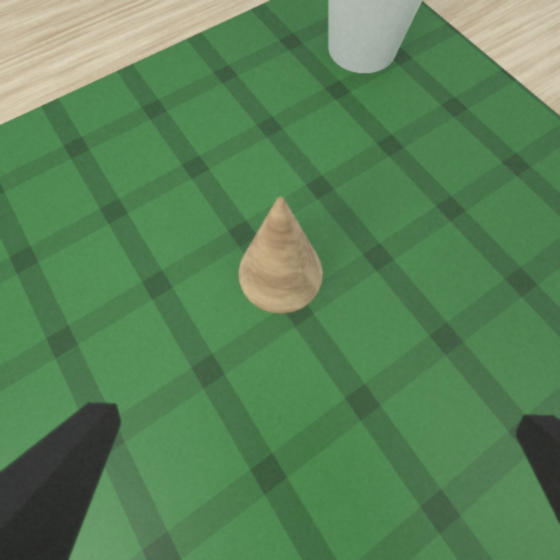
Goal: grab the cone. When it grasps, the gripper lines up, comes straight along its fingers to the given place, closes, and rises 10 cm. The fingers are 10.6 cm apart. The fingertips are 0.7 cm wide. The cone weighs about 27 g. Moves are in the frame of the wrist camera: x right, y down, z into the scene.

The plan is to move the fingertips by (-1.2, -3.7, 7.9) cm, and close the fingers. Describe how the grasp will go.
It slips out of the fingers as they lift.
